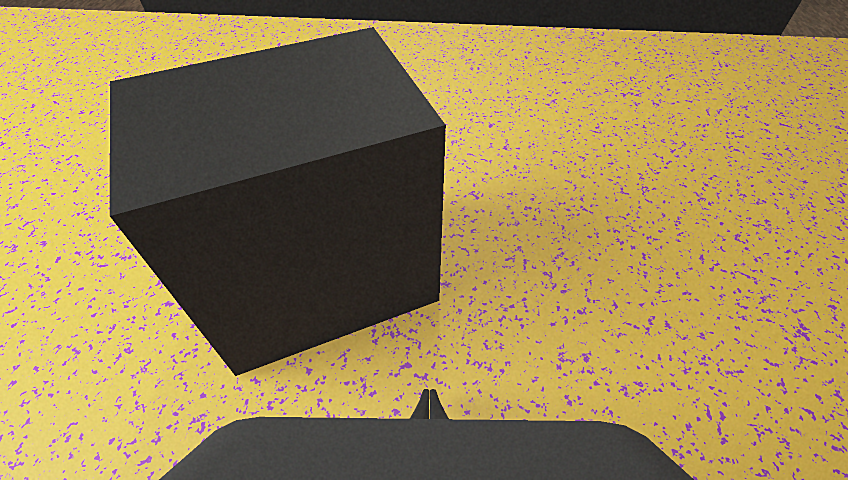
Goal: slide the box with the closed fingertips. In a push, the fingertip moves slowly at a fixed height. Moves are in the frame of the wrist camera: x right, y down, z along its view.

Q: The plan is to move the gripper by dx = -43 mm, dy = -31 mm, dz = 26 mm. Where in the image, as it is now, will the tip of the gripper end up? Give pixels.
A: [323, 298]

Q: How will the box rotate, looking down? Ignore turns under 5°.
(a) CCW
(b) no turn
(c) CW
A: c

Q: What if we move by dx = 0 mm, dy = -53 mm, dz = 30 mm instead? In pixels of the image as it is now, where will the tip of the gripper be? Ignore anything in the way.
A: [428, 244]
